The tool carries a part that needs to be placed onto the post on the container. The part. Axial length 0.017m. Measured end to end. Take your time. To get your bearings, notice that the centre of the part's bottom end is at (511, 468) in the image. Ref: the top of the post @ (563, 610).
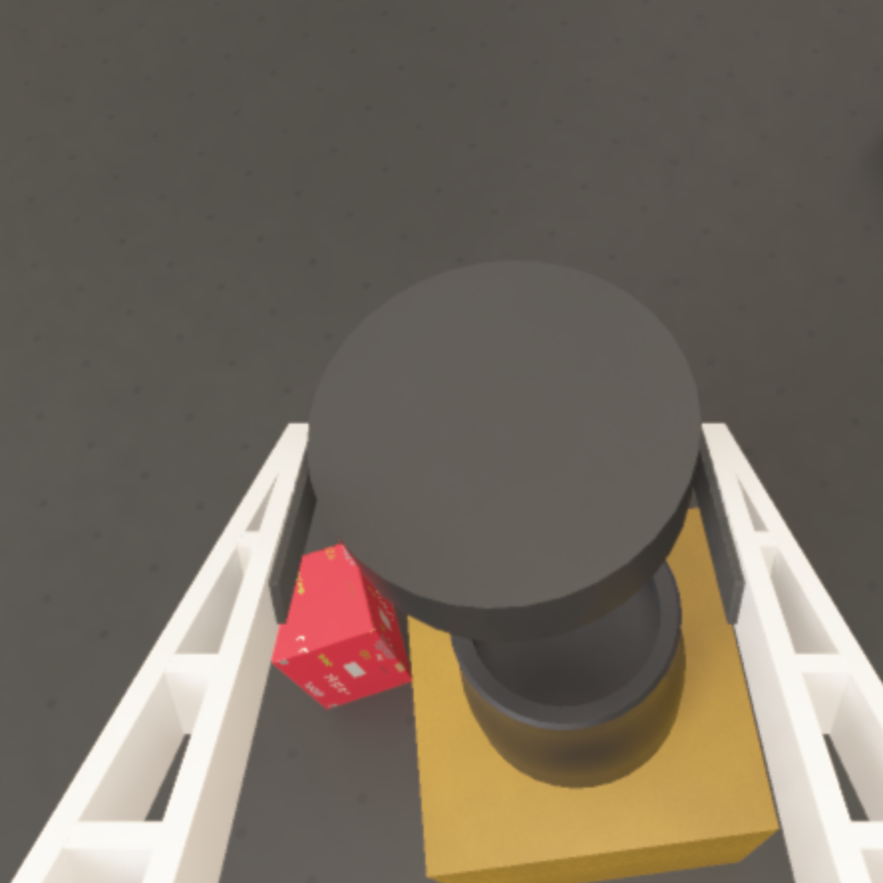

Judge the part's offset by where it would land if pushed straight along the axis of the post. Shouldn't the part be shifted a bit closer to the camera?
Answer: Yes
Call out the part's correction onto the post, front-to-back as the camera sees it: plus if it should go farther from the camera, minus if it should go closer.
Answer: -3 mm
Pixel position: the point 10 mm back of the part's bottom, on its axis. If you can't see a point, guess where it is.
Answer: (504, 439)
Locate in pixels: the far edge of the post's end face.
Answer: (542, 509)
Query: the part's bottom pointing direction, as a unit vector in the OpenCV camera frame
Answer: [0.11, 0.45, 0.89]
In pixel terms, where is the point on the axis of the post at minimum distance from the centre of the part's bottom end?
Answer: (540, 476)
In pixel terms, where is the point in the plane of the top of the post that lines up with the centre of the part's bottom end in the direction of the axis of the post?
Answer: (542, 603)
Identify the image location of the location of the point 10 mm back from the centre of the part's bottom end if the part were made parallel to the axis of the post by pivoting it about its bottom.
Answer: (504, 439)
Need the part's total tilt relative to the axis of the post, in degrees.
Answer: 0
